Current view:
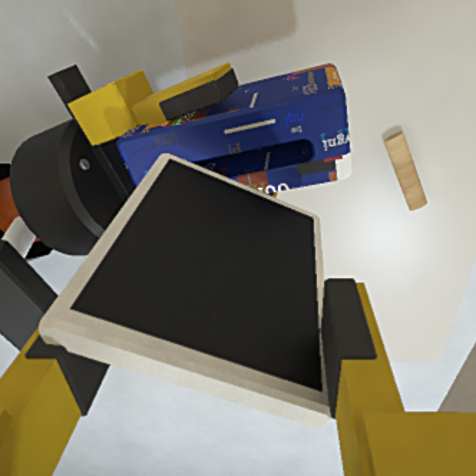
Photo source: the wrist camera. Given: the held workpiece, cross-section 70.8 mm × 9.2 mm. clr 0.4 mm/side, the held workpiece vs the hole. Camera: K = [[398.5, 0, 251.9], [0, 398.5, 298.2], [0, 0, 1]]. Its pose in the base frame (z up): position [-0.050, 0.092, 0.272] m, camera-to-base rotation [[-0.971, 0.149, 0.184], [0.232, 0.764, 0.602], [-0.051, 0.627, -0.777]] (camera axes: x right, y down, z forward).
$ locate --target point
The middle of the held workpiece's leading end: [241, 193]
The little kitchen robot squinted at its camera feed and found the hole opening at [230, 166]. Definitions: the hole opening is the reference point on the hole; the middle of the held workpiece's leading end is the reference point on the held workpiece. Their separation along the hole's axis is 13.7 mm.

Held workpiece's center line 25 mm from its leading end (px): [233, 223]
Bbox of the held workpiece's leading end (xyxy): [163, 157, 314, 226]
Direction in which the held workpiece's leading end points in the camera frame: [0.09, -0.64, 0.76]
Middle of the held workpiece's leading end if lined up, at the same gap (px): [225, 179]
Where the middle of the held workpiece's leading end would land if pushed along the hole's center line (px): [244, 179]
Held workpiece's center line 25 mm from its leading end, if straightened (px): [233, 223]

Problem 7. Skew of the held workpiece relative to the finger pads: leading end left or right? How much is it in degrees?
3° right

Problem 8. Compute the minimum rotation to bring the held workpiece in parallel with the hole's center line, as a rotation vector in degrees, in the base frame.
[0, 0, 0]

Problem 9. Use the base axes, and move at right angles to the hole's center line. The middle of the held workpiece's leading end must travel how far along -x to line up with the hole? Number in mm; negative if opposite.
-5

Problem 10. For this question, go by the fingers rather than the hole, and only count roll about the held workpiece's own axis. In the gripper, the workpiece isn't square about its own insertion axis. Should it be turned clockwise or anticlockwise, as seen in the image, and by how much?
anticlockwise, 24°

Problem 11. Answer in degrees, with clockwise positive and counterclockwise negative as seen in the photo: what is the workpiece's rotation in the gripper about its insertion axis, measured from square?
+24°

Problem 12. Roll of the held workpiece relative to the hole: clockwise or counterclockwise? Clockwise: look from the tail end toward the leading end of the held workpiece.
Clockwise

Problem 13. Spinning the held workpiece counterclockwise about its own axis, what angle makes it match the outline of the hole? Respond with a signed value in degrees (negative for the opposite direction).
+35

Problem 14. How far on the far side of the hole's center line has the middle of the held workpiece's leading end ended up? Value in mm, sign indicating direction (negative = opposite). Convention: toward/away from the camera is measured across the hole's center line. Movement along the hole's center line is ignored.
+4

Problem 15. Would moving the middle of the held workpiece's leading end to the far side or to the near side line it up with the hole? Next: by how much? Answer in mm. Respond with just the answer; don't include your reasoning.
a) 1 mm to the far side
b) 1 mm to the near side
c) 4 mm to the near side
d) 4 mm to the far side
c

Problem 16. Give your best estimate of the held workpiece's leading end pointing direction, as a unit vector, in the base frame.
[-0.04, -0.01, -1.00]
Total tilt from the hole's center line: 0°
